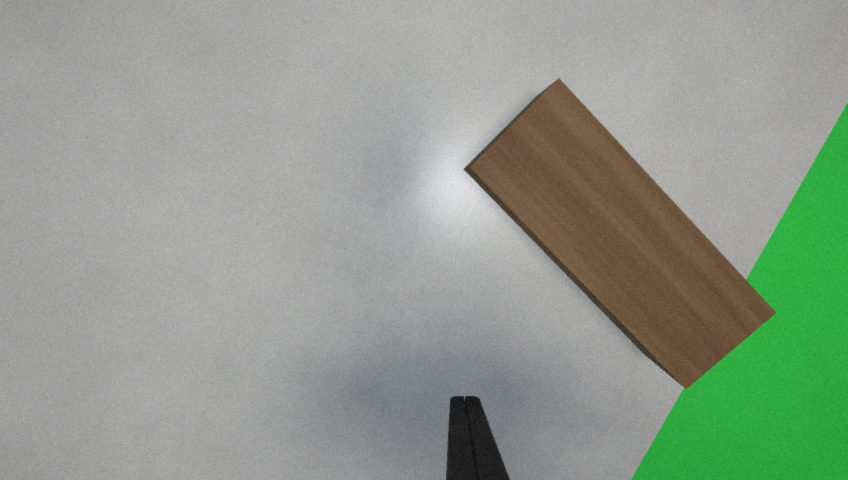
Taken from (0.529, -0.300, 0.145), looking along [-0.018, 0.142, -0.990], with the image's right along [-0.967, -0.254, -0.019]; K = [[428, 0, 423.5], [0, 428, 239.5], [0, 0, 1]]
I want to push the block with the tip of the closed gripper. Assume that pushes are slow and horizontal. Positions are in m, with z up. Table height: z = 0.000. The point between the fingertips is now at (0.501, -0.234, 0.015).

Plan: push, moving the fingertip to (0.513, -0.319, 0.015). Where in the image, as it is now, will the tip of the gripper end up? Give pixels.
(500, 130)

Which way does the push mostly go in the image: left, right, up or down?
up

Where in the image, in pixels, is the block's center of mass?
(607, 235)

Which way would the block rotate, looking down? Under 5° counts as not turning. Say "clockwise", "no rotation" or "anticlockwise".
clockwise

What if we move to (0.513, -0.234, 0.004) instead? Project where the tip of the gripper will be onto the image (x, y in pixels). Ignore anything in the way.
(428, 376)
